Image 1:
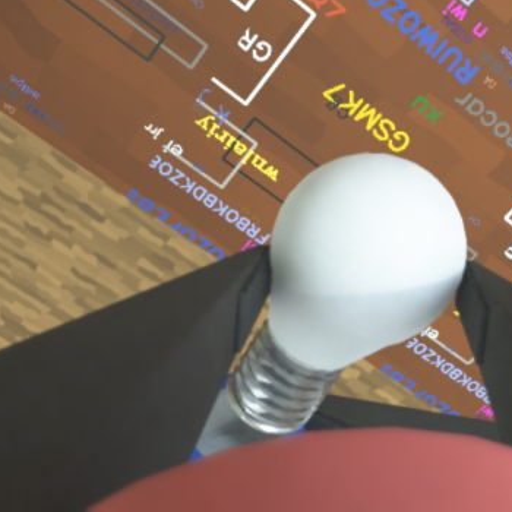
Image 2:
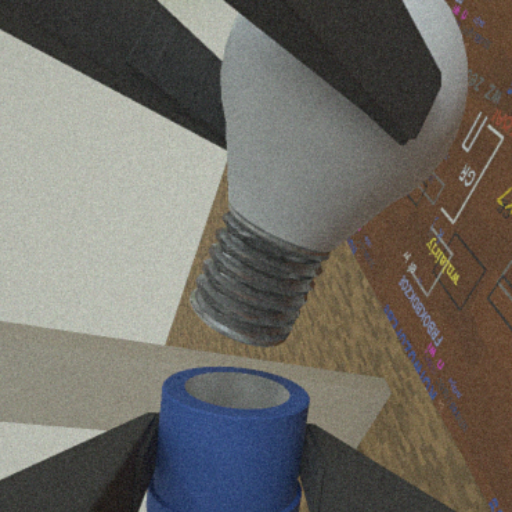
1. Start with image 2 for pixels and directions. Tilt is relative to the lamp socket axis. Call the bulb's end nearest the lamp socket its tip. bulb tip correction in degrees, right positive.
16

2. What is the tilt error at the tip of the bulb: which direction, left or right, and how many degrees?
Left, 16°

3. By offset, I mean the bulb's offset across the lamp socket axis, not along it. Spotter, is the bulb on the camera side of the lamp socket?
Yes

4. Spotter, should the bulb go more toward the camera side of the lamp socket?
No

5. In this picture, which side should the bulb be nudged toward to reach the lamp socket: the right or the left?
It should be nudged toward the right.

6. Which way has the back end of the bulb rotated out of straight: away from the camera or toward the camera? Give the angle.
Toward the camera, 12°
